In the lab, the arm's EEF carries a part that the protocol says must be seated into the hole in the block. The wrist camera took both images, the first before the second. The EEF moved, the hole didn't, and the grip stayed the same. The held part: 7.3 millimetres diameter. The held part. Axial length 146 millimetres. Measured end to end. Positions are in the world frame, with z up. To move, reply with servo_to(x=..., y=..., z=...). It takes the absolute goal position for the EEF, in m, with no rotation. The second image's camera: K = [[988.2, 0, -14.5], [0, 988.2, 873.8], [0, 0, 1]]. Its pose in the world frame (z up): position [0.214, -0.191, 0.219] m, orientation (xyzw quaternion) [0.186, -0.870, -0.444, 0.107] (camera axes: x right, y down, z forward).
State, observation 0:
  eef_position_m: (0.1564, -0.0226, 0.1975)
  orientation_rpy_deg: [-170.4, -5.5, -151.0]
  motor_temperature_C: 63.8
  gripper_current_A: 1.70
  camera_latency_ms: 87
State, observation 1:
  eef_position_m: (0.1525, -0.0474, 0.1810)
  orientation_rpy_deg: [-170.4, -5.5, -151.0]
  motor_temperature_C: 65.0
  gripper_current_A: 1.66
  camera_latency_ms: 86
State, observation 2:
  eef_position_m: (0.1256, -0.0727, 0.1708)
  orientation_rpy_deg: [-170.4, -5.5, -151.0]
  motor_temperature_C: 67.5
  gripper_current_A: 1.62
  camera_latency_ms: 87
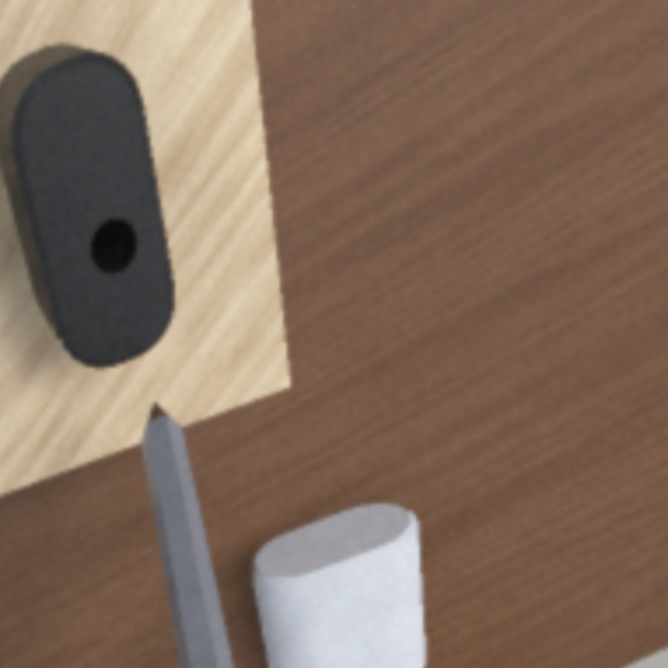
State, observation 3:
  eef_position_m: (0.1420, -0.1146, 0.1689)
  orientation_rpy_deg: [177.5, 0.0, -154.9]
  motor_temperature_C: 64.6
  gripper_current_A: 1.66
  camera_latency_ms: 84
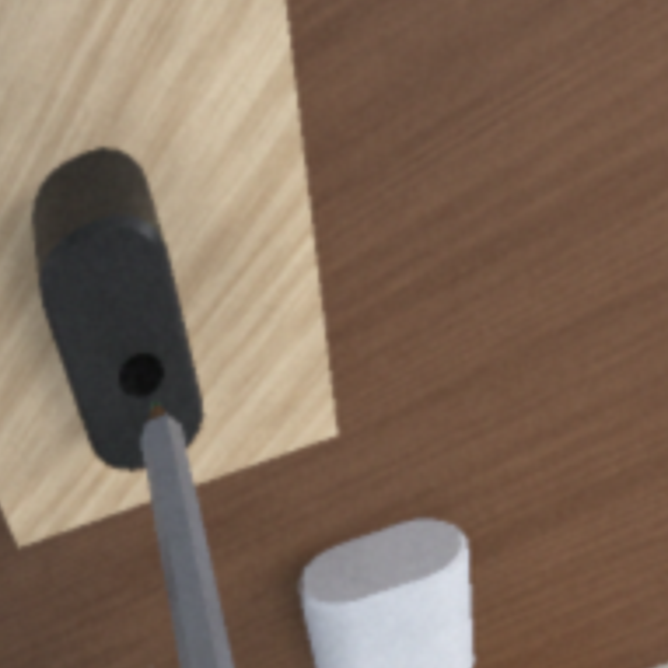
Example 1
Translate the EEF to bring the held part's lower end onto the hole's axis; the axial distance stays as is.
servo_to(x=0.1454, y=-0.1162, z=0.1689)

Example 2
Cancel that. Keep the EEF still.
servo_to(x=0.1420, y=-0.1146, z=0.1689)
